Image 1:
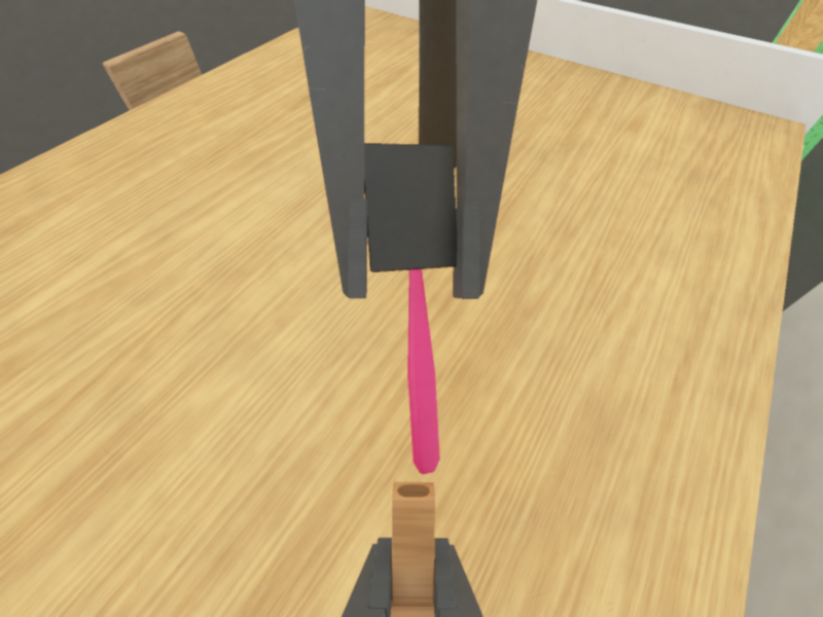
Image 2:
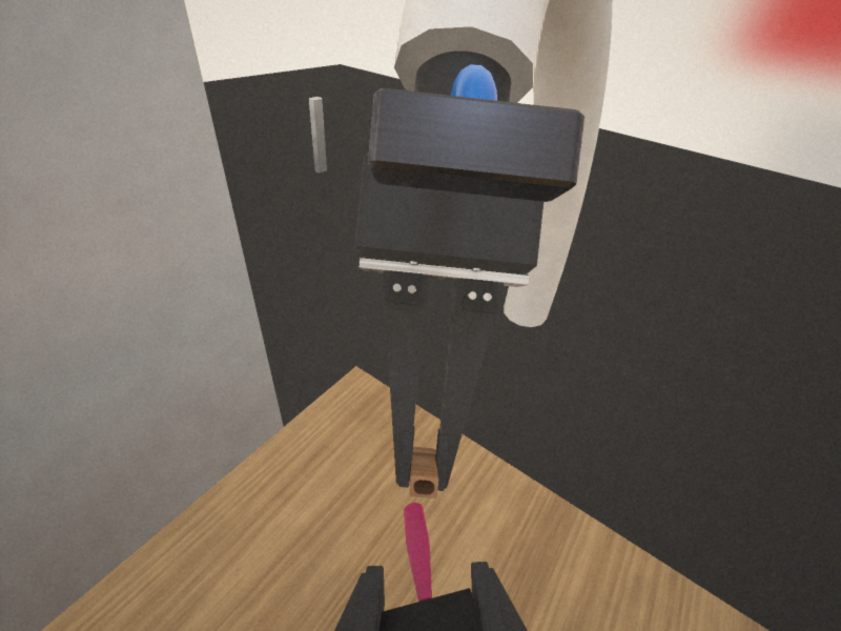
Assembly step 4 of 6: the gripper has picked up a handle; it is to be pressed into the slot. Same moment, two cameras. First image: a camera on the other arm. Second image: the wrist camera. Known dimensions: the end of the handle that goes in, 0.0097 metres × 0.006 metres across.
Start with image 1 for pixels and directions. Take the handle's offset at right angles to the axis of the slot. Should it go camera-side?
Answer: Yes.
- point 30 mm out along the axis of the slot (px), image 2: [425, 513]
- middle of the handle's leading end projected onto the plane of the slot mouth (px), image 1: [427, 475]
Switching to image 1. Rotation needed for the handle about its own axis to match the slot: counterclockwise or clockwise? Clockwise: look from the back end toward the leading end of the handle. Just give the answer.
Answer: clockwise
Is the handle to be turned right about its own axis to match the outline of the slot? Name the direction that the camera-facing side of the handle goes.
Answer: no
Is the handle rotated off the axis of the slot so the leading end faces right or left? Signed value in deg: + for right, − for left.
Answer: 4
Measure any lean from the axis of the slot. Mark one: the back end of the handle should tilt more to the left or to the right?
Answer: right
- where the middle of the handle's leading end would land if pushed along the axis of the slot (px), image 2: [412, 505]
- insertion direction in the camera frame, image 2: [-0.02, 0.06, 1.00]
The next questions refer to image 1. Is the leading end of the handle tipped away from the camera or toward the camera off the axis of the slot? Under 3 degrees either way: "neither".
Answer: neither
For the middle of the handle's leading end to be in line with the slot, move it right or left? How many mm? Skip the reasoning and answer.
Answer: left, 5 mm
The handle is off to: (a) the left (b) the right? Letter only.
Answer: b
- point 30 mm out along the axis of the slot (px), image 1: [414, 402]
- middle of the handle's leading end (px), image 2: [412, 506]
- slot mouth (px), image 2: [424, 487]
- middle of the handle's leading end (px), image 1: [427, 470]
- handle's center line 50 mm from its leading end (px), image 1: [418, 329]
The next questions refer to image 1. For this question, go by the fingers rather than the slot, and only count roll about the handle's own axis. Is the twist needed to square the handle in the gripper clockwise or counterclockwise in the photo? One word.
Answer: clockwise
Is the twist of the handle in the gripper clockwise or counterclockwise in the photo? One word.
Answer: counterclockwise
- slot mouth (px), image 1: [413, 490]
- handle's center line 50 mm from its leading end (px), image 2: [420, 565]
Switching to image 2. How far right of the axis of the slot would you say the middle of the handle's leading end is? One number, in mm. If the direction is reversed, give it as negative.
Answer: -6
